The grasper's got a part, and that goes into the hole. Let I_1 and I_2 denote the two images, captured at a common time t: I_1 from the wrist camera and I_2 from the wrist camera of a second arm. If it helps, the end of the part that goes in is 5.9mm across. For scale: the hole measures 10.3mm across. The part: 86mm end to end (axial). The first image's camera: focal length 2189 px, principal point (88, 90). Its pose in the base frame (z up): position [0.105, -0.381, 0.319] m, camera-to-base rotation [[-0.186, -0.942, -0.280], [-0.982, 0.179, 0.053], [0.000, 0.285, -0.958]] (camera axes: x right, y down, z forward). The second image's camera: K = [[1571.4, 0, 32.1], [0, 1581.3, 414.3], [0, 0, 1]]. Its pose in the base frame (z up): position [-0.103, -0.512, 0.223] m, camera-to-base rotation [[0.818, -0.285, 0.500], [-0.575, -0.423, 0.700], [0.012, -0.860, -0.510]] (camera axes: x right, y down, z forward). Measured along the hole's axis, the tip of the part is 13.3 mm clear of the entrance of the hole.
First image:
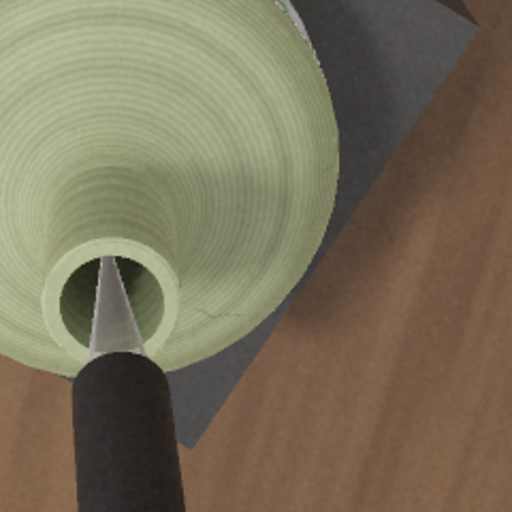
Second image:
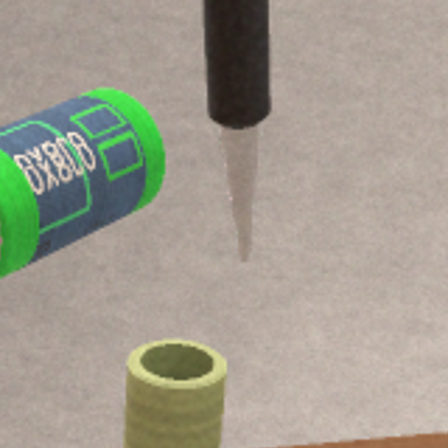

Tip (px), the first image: (107, 258)
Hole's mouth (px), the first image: (112, 305)
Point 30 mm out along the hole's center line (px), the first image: (115, 438)
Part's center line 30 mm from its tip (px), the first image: (125, 448)
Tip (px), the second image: (244, 260)
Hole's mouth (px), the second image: (177, 361)
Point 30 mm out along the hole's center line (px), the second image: (191, 156)
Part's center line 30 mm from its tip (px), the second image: (237, 54)
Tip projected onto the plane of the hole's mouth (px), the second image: (237, 346)
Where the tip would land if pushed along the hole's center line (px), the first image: (106, 209)
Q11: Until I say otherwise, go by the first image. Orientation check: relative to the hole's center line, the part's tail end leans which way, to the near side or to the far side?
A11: Far side
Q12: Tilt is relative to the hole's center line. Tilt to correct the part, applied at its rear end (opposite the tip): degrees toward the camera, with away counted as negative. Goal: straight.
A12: 8.8°
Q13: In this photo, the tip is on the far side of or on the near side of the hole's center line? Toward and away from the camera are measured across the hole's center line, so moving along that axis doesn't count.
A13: Near side
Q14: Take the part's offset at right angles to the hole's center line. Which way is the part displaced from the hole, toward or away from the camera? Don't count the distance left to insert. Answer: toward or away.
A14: toward
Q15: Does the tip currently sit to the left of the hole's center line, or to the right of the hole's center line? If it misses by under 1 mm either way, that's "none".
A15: none
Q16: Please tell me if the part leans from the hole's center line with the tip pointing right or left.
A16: Left
